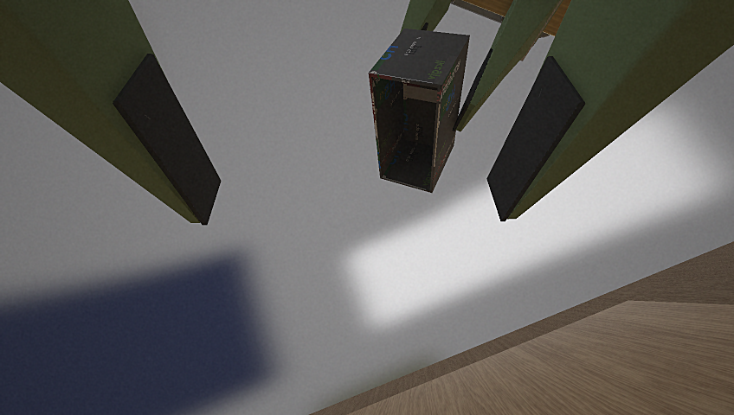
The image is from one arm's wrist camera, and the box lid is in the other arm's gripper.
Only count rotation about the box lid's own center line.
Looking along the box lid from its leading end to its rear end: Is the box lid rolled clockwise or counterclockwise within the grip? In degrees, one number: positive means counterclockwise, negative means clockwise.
15.9

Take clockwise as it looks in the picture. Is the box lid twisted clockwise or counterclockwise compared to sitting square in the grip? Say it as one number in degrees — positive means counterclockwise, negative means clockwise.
15.9

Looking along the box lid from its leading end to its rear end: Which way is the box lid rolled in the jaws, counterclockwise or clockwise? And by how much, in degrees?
counterclockwise, 15.9°
